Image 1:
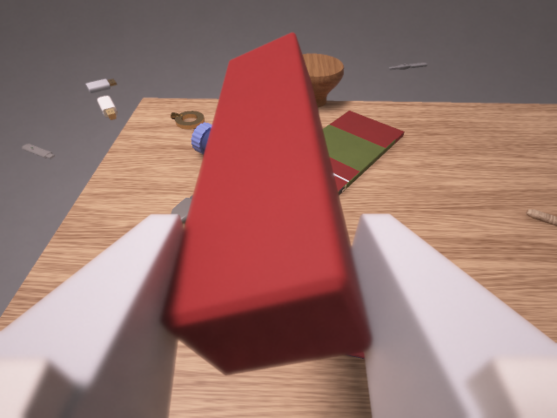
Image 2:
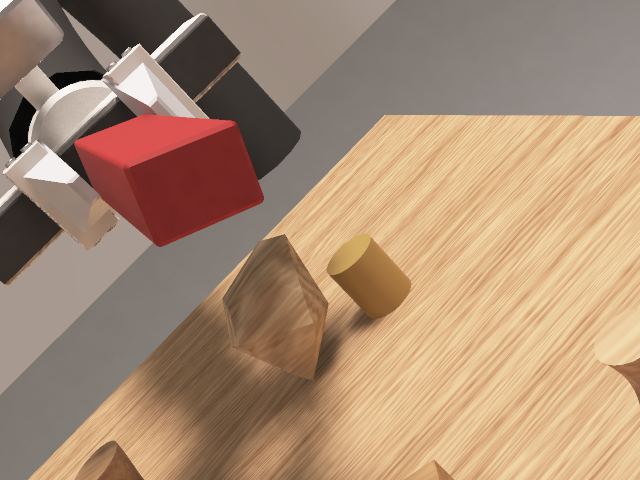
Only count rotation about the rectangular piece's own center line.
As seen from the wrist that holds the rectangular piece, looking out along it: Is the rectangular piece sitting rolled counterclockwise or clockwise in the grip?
counterclockwise
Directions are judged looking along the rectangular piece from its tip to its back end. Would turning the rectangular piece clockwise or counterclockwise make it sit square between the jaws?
counterclockwise
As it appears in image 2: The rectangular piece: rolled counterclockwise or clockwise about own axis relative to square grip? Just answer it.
clockwise
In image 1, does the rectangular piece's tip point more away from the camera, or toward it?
away
